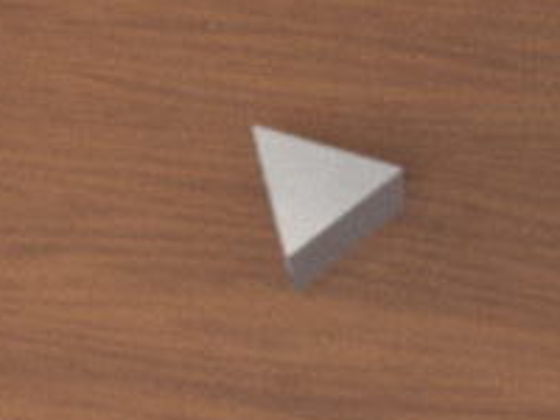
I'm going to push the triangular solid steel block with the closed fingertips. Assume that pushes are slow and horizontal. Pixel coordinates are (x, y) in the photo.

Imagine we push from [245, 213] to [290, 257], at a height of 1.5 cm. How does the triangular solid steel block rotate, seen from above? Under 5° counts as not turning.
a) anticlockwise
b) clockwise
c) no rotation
a
